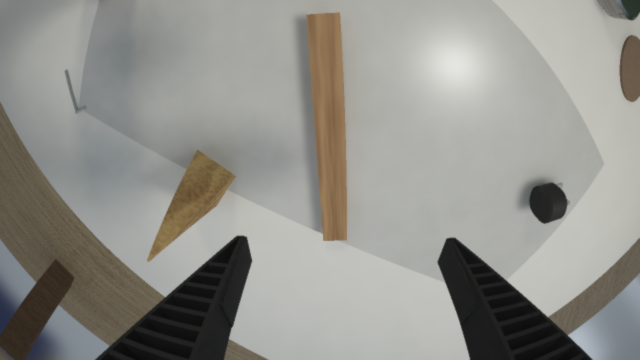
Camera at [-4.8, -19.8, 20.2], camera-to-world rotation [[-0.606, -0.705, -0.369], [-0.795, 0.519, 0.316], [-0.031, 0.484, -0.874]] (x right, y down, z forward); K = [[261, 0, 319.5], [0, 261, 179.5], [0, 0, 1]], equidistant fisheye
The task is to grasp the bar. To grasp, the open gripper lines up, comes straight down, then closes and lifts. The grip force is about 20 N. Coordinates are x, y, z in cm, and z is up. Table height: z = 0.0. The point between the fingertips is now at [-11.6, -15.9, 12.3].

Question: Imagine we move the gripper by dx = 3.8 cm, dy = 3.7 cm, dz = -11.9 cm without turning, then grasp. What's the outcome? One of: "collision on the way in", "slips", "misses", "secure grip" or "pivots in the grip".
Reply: collision on the way in

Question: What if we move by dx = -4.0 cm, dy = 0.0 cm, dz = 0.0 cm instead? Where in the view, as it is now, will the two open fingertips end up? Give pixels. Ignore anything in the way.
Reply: [308, 295] and [463, 288]

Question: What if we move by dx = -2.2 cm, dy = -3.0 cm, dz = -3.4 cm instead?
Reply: [334, 204] and [477, 205]

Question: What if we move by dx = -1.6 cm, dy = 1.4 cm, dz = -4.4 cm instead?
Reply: [270, 224] and [407, 226]

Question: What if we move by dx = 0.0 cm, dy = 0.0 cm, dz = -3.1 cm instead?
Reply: [264, 208] and [422, 210]
